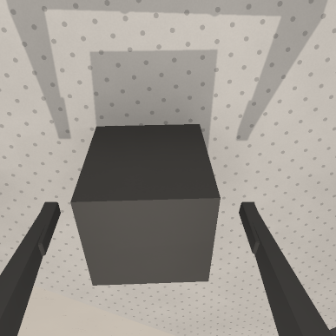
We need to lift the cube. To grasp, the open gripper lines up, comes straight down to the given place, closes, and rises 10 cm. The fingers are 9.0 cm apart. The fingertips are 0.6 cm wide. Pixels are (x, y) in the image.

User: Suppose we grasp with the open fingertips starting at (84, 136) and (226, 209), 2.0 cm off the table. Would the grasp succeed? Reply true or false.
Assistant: true
